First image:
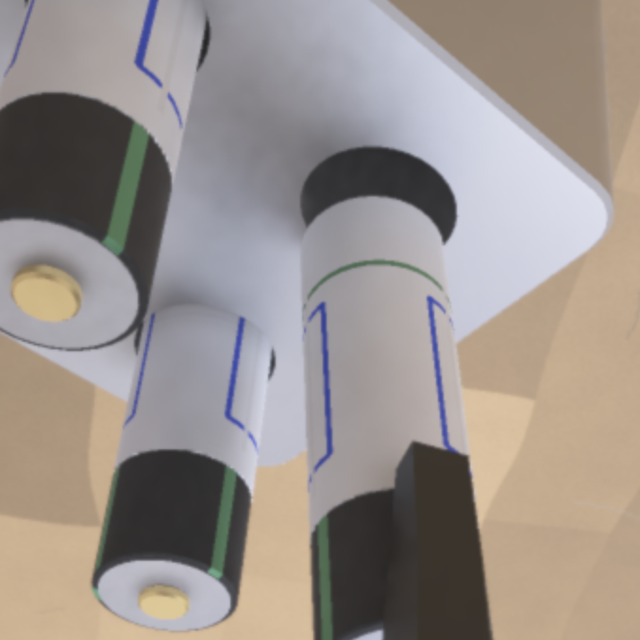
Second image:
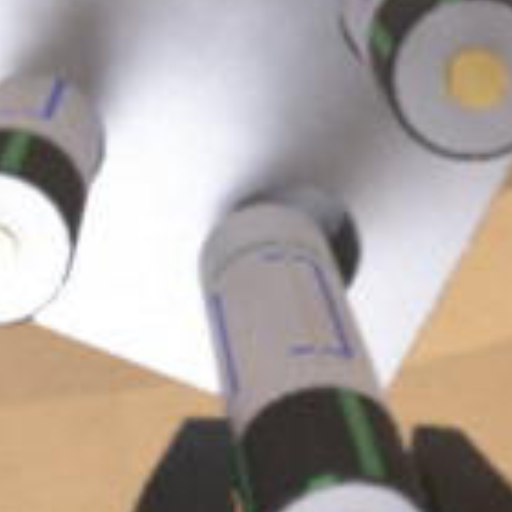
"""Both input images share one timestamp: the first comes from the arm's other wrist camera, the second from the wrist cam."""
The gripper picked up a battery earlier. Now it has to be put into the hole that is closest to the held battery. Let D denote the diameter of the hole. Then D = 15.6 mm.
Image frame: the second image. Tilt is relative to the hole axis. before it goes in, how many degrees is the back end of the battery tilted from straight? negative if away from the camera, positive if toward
-5.9°
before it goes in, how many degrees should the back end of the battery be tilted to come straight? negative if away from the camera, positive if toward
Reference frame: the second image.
+5.9°
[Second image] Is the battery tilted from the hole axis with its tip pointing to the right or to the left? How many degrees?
left, 4.0°
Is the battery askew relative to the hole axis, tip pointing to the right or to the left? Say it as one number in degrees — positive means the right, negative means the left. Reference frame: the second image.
-4.0
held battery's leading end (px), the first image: (372, 252)
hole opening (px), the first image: (379, 210)
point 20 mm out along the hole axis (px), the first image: (366, 360)
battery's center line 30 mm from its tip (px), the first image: (390, 480)
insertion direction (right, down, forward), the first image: [0.00, -0.84, 0.55]
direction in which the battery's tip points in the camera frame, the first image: [-0.12, -0.81, 0.58]
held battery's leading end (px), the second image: (262, 265)
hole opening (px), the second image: (289, 253)
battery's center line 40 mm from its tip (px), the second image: (324, 479)
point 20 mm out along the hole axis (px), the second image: (302, 325)
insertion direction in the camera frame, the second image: [0.05, -0.53, 0.85]
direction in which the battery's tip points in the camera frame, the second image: [-0.04, -0.60, 0.80]
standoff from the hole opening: 2.8 mm
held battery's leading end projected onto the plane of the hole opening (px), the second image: (261, 256)
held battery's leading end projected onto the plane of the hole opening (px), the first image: (373, 232)
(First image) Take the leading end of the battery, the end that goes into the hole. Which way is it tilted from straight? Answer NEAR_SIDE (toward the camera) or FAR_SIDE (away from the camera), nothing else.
FAR_SIDE
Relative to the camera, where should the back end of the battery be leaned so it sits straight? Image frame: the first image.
Away from the camera
